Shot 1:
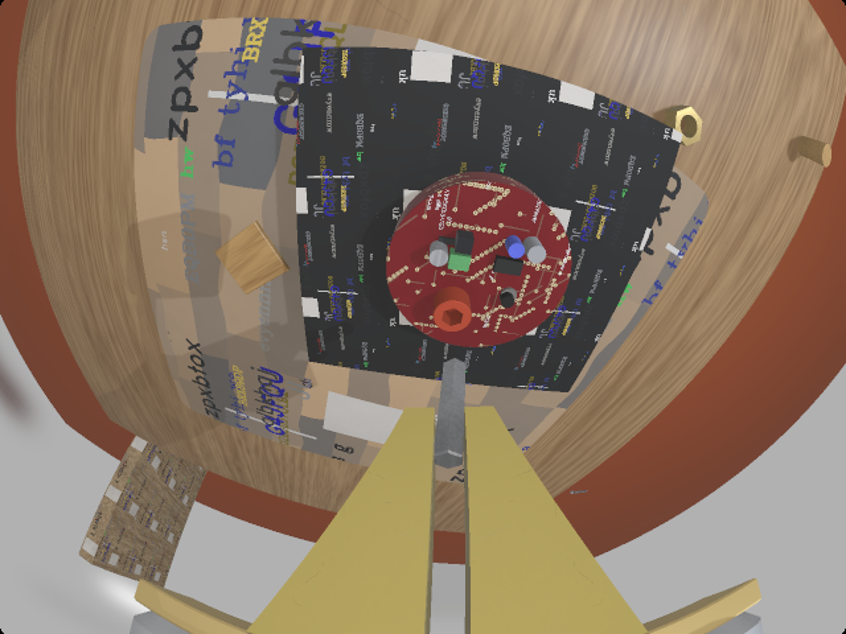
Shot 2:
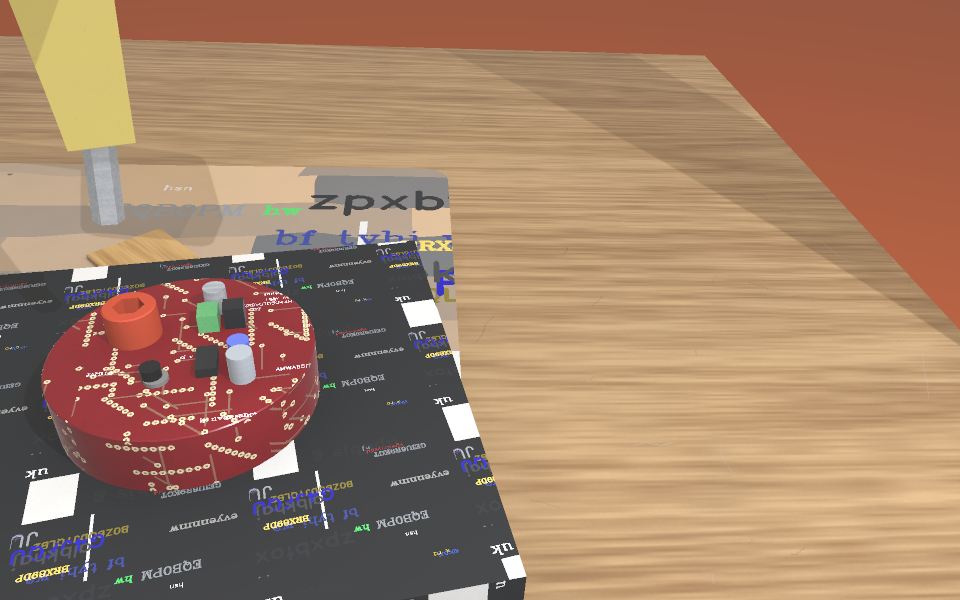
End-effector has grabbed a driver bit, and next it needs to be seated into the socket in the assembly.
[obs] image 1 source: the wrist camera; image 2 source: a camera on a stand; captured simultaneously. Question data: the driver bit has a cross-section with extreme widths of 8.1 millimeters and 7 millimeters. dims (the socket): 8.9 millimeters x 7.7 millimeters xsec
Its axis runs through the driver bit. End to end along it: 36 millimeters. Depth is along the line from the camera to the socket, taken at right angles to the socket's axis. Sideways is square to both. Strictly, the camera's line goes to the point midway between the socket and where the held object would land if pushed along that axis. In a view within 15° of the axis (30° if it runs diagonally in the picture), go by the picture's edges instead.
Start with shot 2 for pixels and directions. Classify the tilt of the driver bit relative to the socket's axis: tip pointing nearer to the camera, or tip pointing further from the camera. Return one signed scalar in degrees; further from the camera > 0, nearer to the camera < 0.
-3

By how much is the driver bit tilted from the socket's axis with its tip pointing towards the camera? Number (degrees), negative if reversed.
+3

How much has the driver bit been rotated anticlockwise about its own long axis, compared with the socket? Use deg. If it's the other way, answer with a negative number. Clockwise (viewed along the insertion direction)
+11

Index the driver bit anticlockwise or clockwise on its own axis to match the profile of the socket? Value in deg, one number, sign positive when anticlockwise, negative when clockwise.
-11

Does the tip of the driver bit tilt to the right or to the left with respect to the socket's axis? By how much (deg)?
6° left

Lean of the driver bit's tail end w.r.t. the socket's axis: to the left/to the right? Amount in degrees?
6° right

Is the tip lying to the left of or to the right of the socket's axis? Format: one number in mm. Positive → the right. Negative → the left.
+0.8
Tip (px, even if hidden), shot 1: (454, 367)
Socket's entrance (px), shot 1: (452, 317)
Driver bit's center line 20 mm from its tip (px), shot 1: (451, 412)
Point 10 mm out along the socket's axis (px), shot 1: (453, 333)
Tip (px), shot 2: (109, 221)
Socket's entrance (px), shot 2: (128, 305)
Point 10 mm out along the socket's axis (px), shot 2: (120, 277)
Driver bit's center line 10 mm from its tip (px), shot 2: (104, 186)
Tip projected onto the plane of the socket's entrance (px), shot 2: (131, 305)
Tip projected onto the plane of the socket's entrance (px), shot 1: (452, 315)
